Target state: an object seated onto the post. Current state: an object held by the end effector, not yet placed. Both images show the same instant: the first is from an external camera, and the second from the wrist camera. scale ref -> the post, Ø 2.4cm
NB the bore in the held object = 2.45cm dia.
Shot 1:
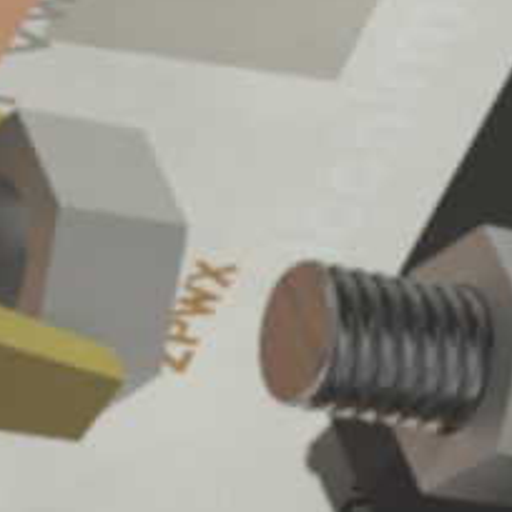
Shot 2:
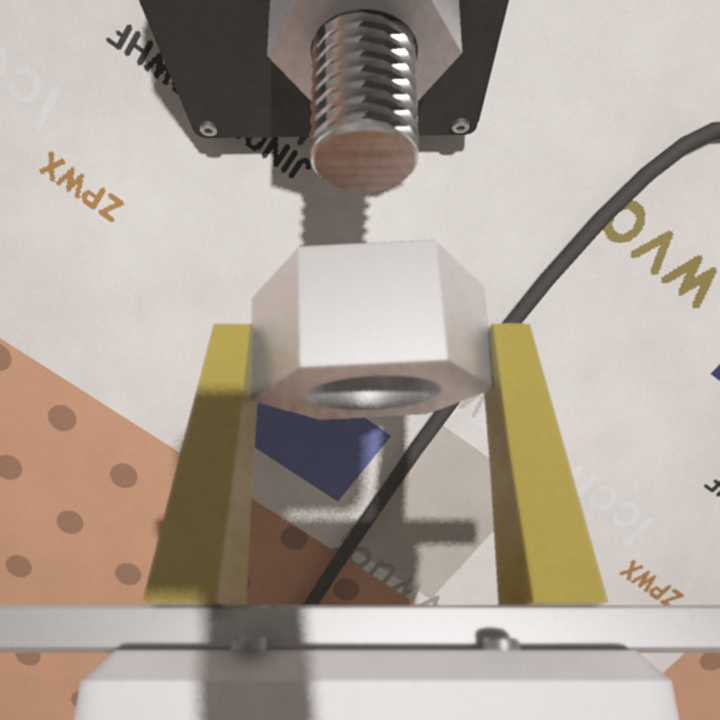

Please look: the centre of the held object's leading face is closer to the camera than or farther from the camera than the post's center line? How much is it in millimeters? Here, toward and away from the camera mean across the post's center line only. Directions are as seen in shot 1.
3.4 mm closer
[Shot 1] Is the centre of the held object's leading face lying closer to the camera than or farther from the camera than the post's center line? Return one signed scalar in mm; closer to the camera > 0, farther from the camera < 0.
3.4
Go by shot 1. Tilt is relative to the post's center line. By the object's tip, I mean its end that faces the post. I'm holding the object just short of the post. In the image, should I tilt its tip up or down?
Down
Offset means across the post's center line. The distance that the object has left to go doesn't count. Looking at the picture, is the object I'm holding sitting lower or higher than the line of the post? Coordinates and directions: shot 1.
higher
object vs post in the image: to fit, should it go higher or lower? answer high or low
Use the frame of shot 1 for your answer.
low
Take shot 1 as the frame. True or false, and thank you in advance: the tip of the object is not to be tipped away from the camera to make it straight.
True
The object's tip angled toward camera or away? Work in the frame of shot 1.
away
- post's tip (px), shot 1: (292, 332)
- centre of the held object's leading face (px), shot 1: (117, 277)
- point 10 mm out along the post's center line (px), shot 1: (234, 322)
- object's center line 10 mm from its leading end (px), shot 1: (55, 268)
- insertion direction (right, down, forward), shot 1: [0.79, 0.10, 0.61]
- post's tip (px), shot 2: (364, 163)
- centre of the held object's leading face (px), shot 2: (367, 290)
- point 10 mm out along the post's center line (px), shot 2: (364, 204)
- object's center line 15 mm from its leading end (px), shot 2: (371, 365)
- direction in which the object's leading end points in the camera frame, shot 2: [-0.05, -0.95, 0.30]
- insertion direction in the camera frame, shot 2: [0.00, -0.95, 0.30]
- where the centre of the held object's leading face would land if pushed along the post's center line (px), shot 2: (367, 148)
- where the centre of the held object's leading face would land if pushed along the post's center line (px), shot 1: (306, 310)
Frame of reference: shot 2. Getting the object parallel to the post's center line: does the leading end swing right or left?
right
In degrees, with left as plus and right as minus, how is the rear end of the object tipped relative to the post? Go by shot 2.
-2.7°
